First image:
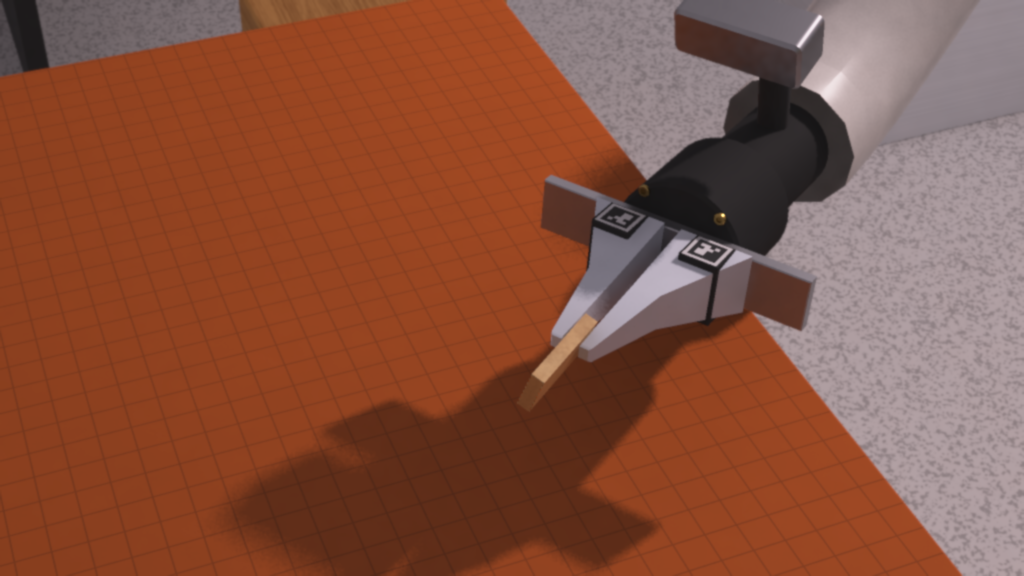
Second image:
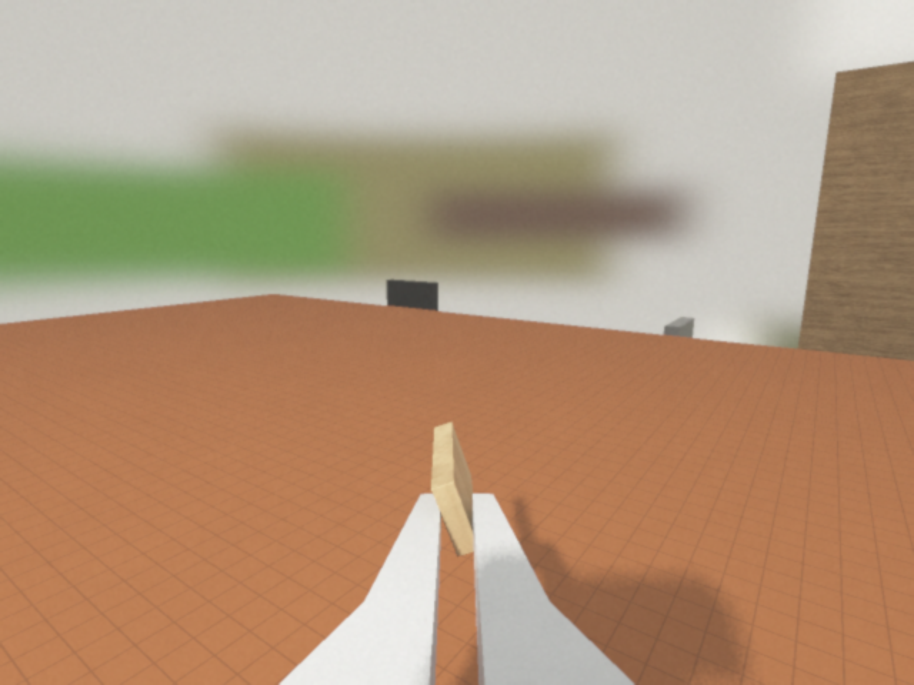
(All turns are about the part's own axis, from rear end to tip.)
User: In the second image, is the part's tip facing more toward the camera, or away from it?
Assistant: Away

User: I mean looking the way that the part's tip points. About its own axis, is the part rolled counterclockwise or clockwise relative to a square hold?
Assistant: Counterclockwise
